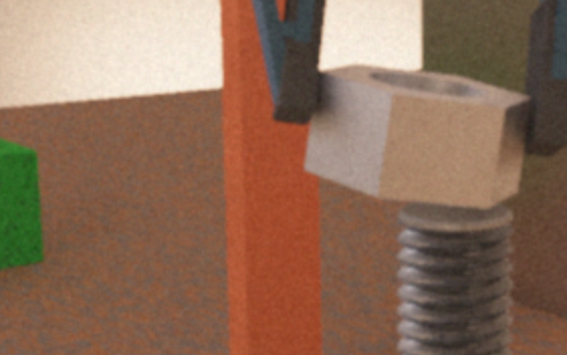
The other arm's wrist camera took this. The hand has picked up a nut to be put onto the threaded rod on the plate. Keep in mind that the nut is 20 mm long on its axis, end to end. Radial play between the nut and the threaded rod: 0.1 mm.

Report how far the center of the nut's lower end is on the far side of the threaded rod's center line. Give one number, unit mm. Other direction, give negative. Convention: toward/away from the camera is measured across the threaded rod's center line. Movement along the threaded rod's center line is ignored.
4.8

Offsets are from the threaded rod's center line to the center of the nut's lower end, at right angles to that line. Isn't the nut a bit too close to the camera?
No

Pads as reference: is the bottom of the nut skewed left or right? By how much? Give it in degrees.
0 degrees

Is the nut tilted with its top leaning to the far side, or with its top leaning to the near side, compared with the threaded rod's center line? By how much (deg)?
Far side, 1 degree

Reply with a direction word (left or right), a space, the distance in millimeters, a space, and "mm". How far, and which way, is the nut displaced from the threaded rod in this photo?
left 8.5 mm

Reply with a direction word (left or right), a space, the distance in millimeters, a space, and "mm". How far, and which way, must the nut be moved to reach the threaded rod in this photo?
right 8.5 mm

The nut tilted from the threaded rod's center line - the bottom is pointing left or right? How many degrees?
Left, 8 degrees

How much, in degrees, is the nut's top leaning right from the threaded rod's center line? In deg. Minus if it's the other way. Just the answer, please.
8
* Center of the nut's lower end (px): (413, 182)
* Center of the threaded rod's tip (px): (455, 209)
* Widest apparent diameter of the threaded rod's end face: 107 px
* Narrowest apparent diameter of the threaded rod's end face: 24 px
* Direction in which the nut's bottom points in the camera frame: [-0.18, 0.96, 0.20]
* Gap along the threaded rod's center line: 4.6 mm
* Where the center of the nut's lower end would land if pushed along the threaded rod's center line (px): (413, 204)
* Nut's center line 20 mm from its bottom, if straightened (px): (413, 85)
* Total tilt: 8 degrees
